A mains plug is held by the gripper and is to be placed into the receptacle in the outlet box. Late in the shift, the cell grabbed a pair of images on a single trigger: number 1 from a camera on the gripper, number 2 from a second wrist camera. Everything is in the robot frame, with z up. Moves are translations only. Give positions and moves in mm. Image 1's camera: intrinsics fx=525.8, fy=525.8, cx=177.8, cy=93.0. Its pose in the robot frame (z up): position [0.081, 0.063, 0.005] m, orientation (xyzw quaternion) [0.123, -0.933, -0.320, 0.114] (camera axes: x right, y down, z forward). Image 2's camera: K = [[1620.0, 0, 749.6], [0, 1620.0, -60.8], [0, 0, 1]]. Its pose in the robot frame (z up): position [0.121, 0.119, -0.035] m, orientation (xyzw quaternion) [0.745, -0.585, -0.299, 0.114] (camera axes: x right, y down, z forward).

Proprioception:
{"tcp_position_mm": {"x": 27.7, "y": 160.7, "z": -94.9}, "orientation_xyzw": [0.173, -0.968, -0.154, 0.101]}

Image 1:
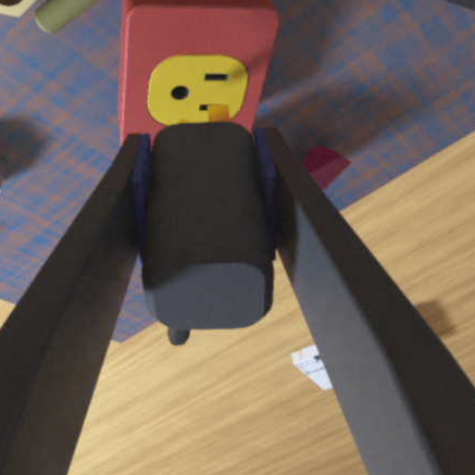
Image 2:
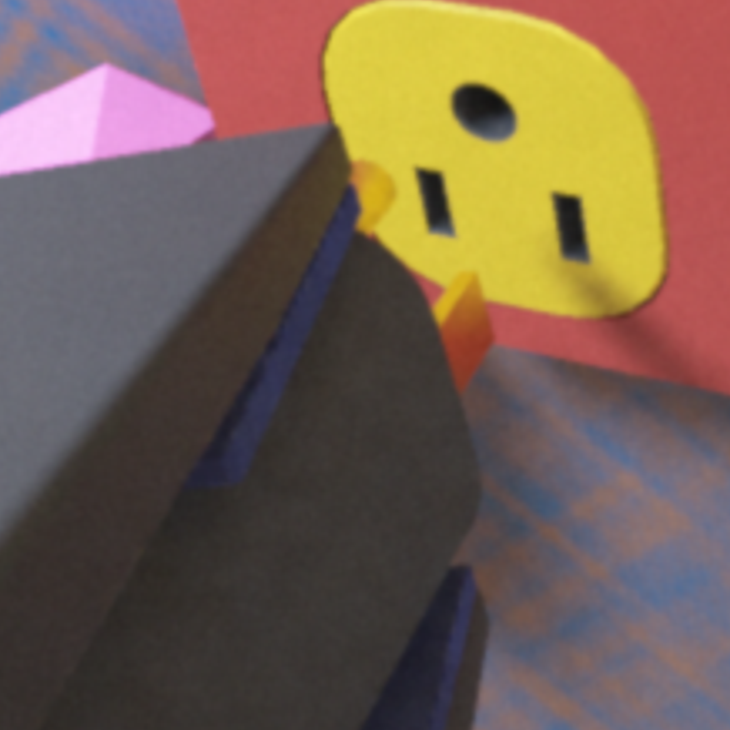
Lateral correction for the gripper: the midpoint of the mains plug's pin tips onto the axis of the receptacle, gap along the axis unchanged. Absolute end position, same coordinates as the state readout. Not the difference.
{"x": 28.5, "y": 157.0, "z": -94.9}

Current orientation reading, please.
[0.173, -0.968, -0.154, 0.101]
